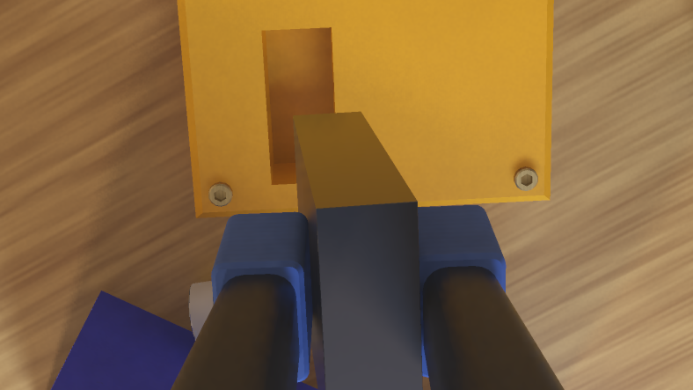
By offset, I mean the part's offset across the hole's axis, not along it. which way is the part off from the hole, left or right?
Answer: right

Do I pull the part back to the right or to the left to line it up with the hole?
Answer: left

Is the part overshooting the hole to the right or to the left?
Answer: right

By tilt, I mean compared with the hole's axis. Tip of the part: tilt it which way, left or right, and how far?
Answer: 4° to the right

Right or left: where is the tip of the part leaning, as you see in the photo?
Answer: left

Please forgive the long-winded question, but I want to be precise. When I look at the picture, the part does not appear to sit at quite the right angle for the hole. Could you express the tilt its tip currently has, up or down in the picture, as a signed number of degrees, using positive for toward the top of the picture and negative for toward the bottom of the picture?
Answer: -3°

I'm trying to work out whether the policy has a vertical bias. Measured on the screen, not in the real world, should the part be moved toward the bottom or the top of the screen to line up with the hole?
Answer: Top

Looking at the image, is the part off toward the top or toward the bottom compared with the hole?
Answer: It's off toward the bottom of the image.
